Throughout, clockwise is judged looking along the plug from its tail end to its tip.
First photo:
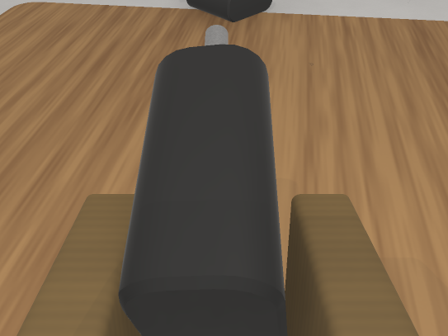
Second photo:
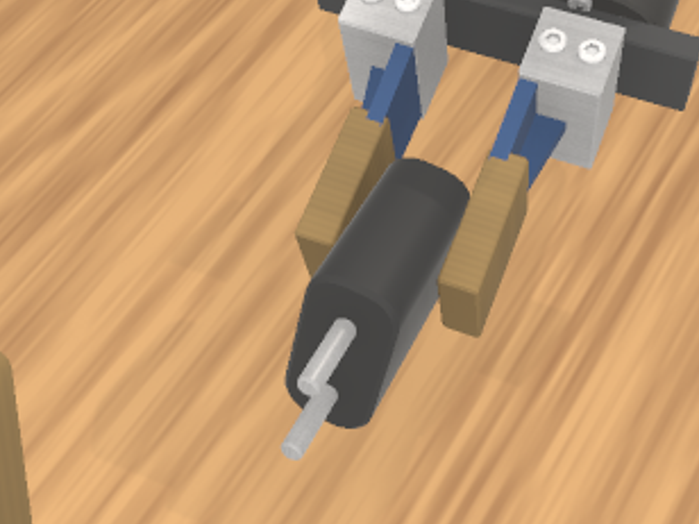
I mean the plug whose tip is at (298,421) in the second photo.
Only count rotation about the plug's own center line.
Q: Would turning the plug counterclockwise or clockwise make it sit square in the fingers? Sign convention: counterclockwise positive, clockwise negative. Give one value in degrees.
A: -7.6
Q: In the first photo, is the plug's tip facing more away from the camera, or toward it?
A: away
